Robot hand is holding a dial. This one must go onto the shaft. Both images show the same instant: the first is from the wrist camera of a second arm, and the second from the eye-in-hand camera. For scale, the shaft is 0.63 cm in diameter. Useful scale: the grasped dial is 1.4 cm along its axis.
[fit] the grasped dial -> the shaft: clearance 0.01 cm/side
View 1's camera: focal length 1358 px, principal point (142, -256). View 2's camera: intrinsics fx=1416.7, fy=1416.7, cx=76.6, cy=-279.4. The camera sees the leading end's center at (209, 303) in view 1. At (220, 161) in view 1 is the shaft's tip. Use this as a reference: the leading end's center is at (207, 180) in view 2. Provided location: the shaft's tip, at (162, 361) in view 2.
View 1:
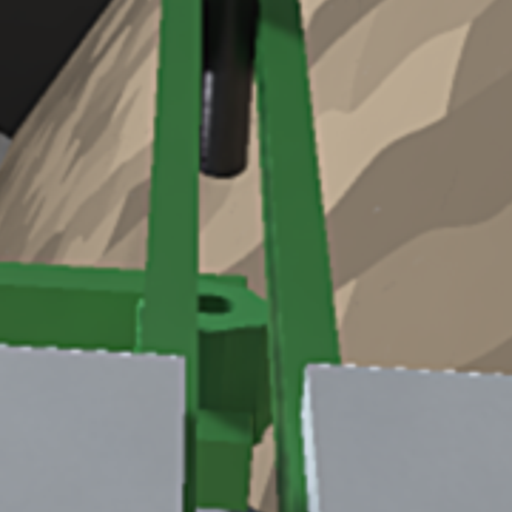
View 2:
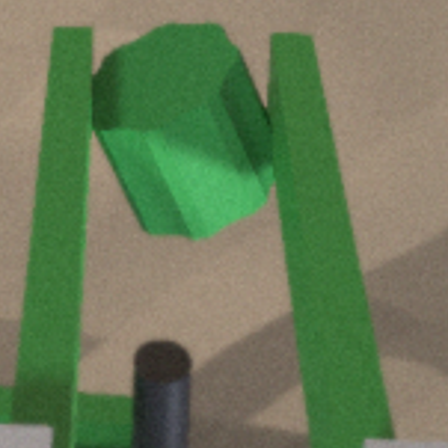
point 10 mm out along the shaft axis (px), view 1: (215, 234)
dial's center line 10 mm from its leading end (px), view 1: (203, 389)
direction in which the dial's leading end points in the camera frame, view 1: [0.07, -1.00, 0.05]
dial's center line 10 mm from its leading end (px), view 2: (171, 103)
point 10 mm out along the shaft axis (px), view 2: (165, 285)
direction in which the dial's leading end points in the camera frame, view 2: [0.38, 0.87, 0.32]
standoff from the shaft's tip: 23.4 mm
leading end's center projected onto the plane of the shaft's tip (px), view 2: (198, 363)
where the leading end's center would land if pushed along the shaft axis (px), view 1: (218, 140)
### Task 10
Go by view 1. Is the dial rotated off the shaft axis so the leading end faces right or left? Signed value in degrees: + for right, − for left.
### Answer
0
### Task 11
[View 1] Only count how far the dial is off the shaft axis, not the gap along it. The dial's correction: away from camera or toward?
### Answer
Toward the camera.
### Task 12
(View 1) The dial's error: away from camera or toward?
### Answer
Away from the camera.
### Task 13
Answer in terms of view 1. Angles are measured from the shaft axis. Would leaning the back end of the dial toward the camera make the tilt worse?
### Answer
Yes
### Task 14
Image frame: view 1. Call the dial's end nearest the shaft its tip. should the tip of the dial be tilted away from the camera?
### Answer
no
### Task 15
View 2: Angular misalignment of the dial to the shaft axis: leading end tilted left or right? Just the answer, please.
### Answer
right
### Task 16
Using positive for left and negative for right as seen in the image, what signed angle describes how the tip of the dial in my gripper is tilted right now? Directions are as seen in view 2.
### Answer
-23°
